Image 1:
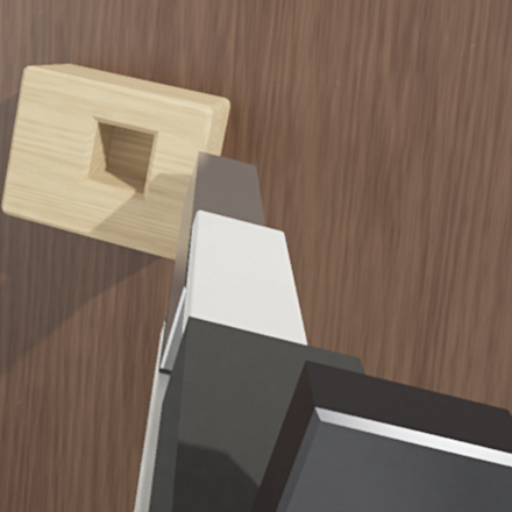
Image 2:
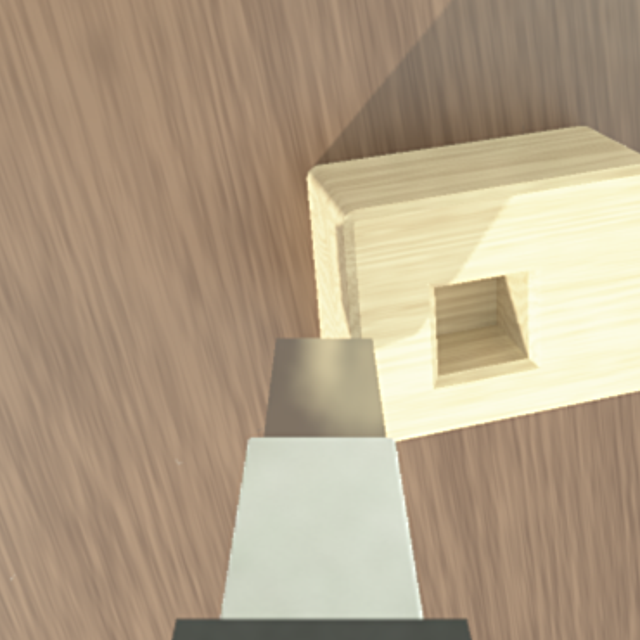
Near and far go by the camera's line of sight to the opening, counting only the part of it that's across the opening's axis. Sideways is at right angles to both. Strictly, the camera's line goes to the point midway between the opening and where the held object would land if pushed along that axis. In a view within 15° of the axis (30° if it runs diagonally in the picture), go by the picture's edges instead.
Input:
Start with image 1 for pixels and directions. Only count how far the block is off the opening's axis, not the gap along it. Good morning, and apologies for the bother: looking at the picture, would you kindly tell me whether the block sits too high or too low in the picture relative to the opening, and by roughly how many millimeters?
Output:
Too low, by 6 mm
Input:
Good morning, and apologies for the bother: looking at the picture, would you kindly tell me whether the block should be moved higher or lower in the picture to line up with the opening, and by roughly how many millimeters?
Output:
Higher, by 6 mm
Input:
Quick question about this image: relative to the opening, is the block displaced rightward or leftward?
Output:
It's displaced rightward.
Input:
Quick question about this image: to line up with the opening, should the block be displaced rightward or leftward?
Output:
It should be displaced leftward.
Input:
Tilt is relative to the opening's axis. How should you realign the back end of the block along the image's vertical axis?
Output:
Tilt it up
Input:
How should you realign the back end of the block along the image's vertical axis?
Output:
Tilt it up
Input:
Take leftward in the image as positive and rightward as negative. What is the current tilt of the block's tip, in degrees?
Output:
11°
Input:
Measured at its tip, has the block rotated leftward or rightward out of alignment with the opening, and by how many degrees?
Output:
Leftward, 11°
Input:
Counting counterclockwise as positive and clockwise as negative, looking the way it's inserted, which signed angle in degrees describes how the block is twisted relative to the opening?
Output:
-5°
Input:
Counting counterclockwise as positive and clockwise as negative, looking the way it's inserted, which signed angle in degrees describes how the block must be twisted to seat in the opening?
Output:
5°
